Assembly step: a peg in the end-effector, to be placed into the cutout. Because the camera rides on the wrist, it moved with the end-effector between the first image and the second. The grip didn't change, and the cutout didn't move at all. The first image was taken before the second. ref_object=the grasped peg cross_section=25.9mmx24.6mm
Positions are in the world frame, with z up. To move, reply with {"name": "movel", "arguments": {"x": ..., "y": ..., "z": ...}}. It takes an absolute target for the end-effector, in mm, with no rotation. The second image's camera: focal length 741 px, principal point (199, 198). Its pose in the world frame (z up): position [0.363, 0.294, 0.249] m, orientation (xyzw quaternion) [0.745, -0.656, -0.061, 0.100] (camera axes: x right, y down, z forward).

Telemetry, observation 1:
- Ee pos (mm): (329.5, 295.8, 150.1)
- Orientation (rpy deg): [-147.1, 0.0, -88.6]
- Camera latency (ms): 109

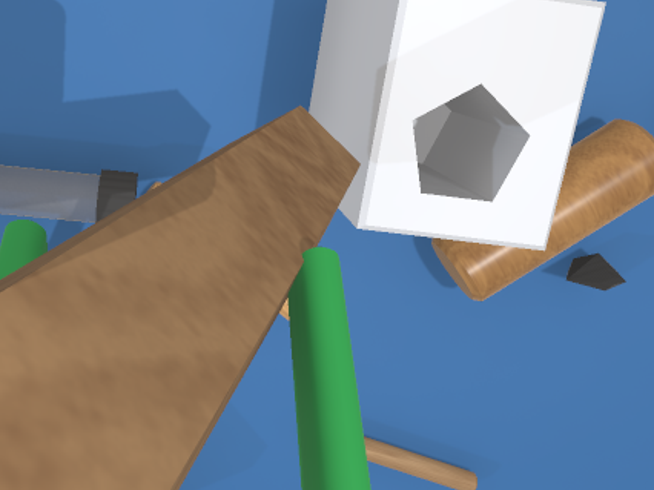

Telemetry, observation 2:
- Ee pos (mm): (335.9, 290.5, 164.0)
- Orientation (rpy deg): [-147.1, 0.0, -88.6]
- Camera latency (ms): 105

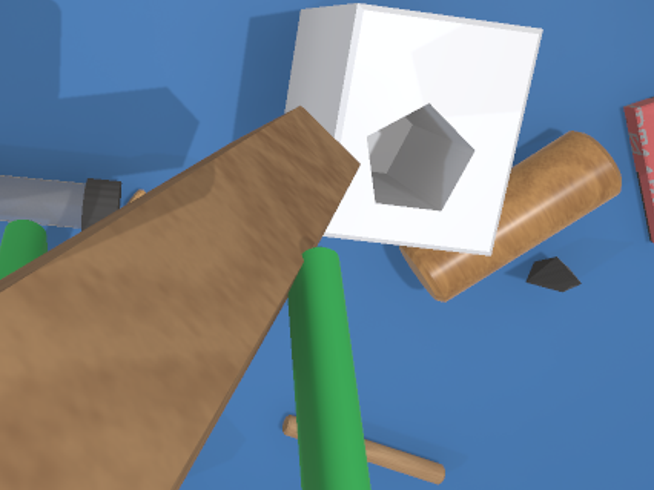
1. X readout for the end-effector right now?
335.9
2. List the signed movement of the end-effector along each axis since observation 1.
(6.4, -5.3, 13.9)
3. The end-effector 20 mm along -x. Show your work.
Now at (335.9, 290.5, 164.0)
Move by (-20.0, 0.0, 0.0)
x: 335.9 - 20.0 = 315.9
y: 290.5 + 0.0 = 290.5
z: 164.0 + 0.0 = 164.0
Final answer: {"name": "movel", "arguments": {"x": 315.9, "y": 290.5, "z": 164.0}}
